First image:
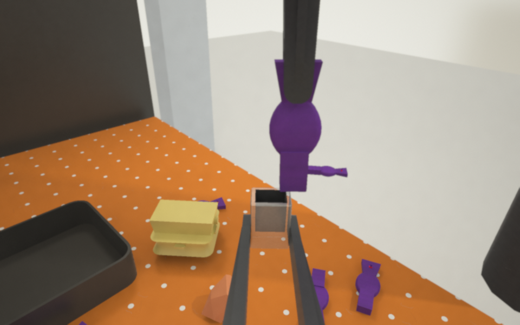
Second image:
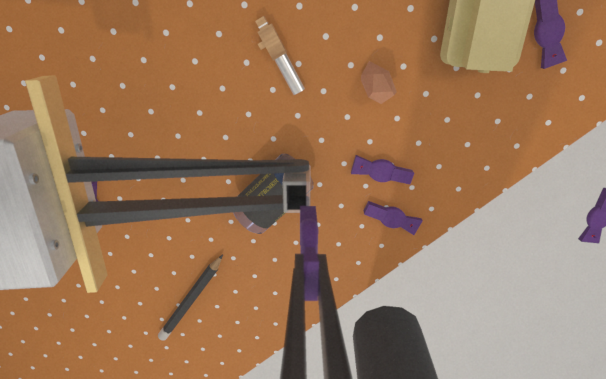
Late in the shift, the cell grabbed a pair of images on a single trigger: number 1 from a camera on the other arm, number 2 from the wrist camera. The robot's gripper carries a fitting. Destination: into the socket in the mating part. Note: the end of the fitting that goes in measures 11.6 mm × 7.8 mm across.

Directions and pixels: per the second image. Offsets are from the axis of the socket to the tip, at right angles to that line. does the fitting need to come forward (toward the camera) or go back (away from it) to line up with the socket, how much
forward, 9.4 mm

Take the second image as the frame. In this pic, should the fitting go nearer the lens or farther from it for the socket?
Nearer

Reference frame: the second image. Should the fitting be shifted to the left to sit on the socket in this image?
Yes

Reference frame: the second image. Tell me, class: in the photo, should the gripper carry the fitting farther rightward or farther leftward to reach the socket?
It should carry it farther leftward.

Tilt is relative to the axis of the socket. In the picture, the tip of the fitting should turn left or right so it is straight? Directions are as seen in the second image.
right

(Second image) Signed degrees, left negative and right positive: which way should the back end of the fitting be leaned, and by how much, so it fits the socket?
-2°
